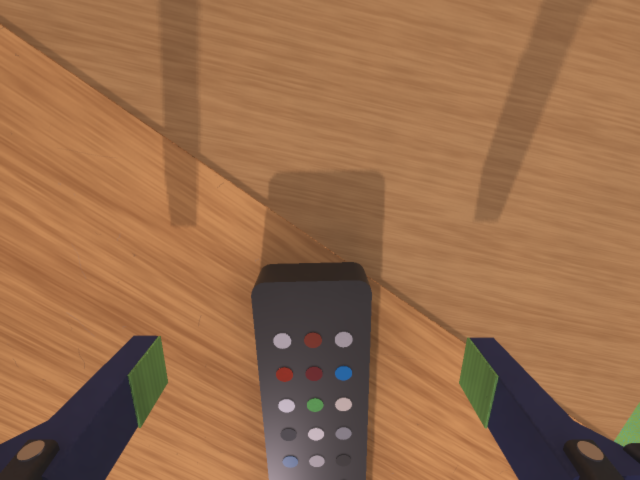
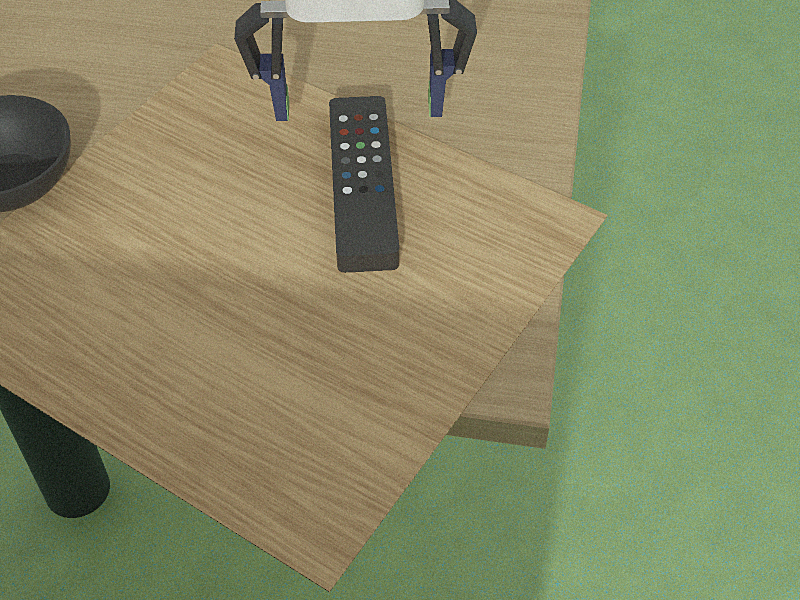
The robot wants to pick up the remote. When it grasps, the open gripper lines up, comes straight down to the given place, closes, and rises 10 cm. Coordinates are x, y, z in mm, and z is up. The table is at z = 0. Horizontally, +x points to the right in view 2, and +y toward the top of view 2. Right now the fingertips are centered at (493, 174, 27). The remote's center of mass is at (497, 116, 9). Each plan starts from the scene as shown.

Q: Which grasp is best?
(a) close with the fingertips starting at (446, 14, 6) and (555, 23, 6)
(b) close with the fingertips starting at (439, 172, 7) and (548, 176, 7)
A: (b)

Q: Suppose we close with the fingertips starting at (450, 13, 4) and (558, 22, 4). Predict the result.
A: The fingers miss it, and close on air.

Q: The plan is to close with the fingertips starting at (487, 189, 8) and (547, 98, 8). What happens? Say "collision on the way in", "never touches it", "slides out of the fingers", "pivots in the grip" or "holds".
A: collision on the way in

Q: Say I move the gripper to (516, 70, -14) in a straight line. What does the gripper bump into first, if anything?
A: The table

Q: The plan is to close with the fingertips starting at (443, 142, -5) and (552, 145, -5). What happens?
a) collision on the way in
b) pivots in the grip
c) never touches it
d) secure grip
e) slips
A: a

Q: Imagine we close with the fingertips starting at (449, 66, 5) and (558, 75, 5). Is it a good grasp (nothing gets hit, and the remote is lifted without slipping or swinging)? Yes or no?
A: Yes

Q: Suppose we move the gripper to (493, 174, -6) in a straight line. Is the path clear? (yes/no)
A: no

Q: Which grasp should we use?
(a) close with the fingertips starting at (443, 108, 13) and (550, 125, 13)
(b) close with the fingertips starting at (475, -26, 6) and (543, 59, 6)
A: (a)

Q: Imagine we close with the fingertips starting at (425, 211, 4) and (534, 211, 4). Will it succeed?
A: No.

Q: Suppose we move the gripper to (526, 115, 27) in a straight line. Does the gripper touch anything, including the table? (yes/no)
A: no
